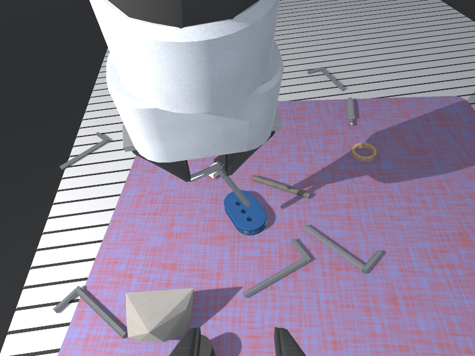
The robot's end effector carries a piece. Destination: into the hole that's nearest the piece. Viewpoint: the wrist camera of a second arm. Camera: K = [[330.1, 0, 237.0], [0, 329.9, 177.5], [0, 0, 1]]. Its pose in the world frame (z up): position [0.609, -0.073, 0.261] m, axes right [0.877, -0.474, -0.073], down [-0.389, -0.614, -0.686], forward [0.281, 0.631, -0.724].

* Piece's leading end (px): [248, 204]
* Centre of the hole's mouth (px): [249, 219]
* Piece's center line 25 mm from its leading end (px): [237, 191]
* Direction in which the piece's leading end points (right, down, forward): [0.38, 0.50, 0.78]
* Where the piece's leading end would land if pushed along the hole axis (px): [249, 219]
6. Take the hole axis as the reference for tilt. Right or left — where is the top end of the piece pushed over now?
It is pushed over to the left.
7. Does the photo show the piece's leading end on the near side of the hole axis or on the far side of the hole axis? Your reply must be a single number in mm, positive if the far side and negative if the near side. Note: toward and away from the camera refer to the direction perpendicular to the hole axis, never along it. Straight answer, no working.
-0.5
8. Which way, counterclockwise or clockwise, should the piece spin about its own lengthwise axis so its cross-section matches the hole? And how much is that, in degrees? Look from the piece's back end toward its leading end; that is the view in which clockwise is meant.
Hard to tell from this view: probably between 16 deg clockwise and 35 deg counterclockwise. I'd look again from closer, or from another side.
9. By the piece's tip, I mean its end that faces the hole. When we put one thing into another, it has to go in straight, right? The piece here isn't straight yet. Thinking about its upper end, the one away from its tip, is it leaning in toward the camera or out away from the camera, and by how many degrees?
In toward the camera, 10 degrees.
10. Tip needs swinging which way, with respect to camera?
Toward the camera.
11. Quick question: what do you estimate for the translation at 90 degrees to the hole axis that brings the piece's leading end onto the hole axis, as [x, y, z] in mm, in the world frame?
[0.5, 0.3, 0.0]
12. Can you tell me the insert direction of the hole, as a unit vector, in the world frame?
[0.00, 0.00, -1.00]
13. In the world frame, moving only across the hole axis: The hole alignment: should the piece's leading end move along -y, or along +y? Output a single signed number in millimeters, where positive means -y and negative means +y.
-0.3
